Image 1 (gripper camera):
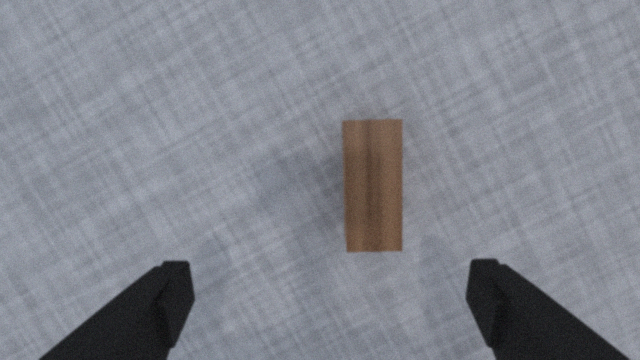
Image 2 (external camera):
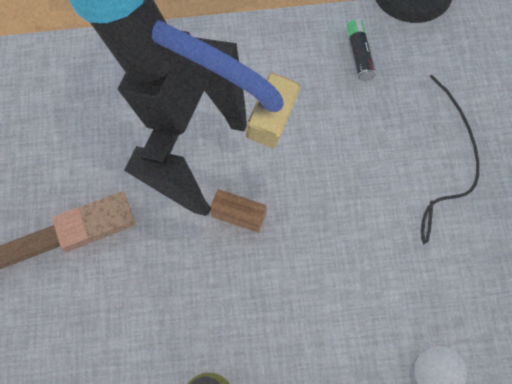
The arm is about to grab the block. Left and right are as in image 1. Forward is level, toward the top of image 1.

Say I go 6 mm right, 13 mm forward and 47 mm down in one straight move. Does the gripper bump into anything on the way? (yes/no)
no
